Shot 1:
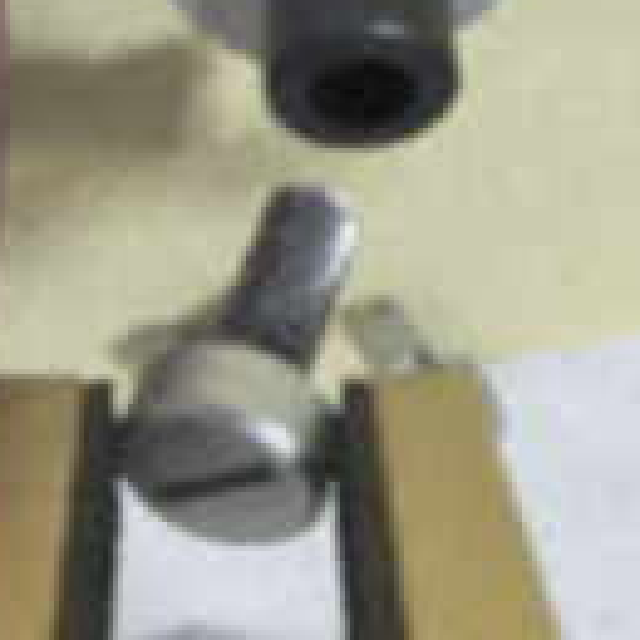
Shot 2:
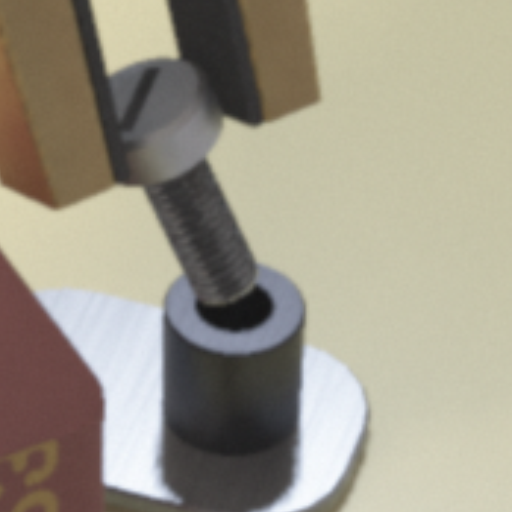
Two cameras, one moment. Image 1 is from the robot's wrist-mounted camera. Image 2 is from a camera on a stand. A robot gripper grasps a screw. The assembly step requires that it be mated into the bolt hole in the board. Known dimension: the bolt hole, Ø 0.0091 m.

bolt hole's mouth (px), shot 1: (361, 94)
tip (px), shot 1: (312, 218)
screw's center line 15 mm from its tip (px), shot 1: (262, 352)
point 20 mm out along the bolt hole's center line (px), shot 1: (376, 308)
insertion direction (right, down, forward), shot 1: [-0.01, -0.85, 0.53]
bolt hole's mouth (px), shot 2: (234, 305)
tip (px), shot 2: (226, 280)
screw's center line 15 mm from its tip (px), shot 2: (179, 182)
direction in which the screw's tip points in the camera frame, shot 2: [0.38, 0.76, 0.52]
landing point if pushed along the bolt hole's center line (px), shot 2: (224, 340)
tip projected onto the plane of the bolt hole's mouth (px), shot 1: (308, 126)

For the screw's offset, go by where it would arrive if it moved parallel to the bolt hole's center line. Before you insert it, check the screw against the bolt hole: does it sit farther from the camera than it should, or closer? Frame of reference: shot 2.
Closer

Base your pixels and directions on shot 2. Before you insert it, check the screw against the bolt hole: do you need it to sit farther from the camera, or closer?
Farther

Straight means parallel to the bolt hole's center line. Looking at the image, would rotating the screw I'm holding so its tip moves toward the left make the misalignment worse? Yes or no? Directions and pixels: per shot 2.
No

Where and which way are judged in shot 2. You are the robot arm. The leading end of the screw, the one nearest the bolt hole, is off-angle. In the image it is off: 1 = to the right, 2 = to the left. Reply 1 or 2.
1

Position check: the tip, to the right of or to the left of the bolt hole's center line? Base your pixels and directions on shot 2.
left

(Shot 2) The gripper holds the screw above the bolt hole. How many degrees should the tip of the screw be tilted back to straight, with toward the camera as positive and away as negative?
-1.6°

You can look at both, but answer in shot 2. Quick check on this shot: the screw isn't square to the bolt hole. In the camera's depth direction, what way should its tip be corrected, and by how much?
Away from the camera, 1.6°
